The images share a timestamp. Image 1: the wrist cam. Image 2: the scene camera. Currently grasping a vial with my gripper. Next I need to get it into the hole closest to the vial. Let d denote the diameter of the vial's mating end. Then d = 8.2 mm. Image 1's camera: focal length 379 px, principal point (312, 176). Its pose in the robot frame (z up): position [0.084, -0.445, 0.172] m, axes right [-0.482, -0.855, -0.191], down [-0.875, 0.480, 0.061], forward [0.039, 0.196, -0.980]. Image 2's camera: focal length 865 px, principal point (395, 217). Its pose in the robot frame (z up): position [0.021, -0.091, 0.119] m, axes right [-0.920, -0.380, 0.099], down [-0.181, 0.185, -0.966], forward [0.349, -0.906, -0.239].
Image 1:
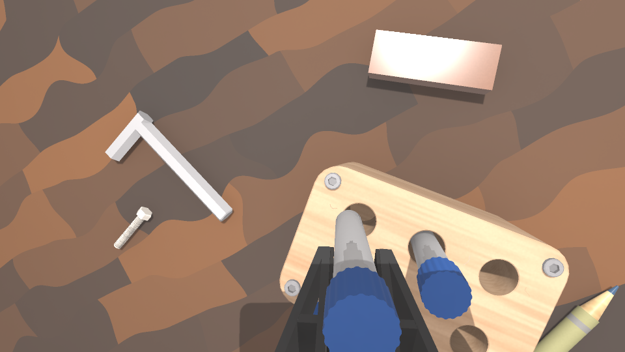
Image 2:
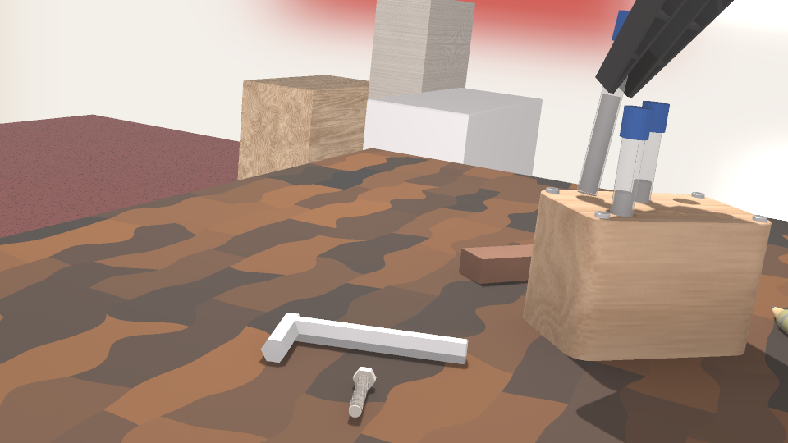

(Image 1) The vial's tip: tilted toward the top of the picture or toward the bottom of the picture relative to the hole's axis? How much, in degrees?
1° up
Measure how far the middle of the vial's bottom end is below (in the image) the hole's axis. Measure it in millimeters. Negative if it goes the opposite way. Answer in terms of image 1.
+0.1
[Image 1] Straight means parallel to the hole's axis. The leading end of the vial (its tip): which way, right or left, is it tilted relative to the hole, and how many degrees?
Left, 7°
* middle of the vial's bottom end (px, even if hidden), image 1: (348, 222)
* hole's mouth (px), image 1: (358, 220)
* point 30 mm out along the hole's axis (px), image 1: (349, 243)
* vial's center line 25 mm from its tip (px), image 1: (351, 242)
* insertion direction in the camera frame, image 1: [0.19, -0.06, 0.98]
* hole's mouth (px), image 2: (590, 198)
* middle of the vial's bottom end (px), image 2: (586, 193)
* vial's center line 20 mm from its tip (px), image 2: (599, 143)
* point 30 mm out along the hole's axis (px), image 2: (602, 122)
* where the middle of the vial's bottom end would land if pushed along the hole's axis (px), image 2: (586, 198)
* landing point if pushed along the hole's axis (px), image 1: (349, 221)
